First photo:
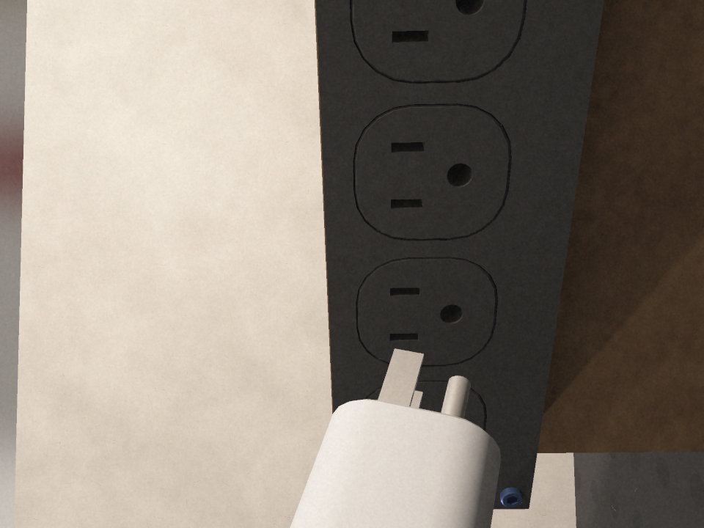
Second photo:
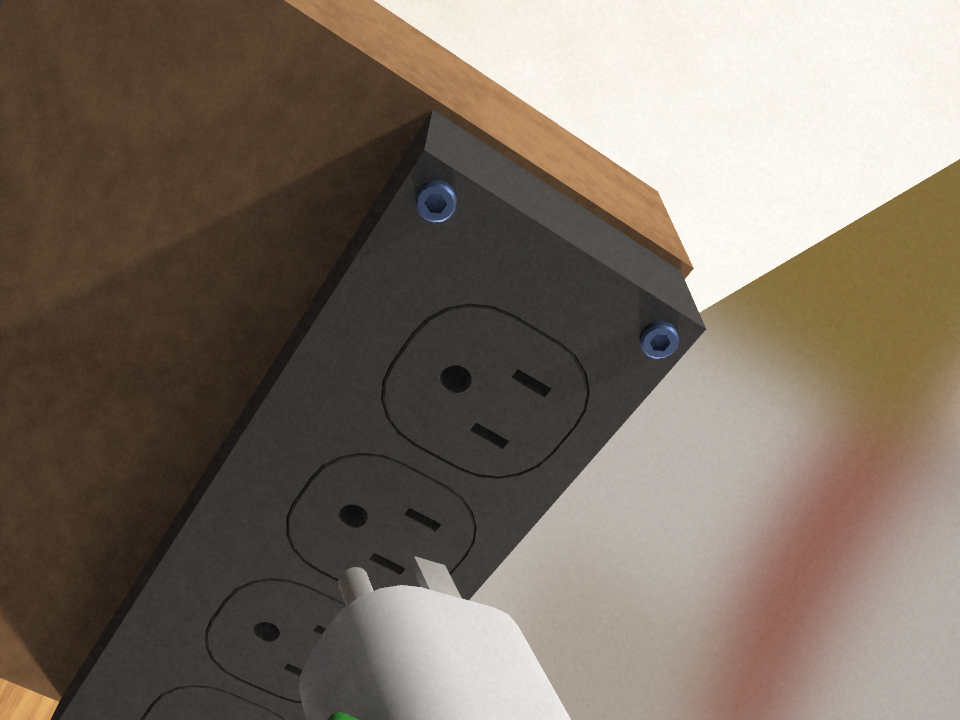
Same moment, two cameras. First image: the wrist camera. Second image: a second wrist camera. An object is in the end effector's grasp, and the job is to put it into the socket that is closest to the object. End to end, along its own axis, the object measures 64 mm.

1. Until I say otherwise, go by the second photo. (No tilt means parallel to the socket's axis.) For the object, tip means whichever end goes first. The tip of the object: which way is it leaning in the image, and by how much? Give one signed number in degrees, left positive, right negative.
20°
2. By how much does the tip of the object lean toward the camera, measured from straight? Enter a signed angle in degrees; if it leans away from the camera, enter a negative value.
-5°
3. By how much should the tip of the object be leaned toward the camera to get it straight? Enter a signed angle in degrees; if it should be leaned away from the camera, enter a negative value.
5°
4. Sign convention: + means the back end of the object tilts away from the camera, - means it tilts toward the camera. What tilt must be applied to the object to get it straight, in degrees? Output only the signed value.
+5
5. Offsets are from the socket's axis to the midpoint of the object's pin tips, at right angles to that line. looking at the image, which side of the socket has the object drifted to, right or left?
right
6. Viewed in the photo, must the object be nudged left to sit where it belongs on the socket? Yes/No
Yes
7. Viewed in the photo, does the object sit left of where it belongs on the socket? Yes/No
No
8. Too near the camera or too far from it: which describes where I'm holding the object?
Too near the camera.
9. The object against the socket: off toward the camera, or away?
toward the camera
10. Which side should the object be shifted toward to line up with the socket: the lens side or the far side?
the far side
